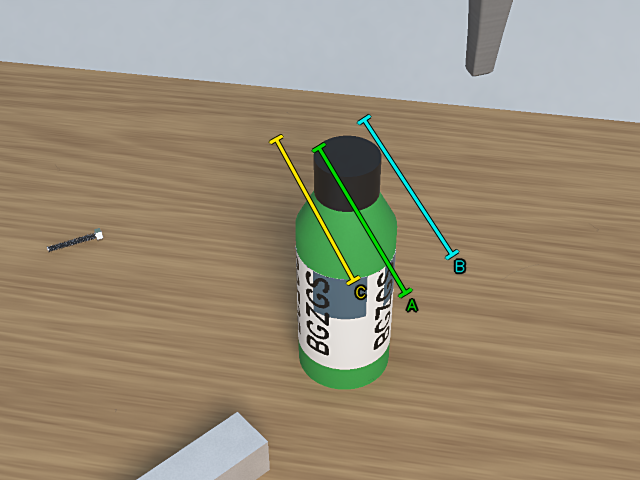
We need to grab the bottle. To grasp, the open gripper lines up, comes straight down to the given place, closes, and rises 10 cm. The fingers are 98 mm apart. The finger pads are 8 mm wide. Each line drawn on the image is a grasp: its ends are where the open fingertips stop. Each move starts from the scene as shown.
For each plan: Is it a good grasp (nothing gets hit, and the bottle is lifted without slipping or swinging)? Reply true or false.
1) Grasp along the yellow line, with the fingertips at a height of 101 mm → false
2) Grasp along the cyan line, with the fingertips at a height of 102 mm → false
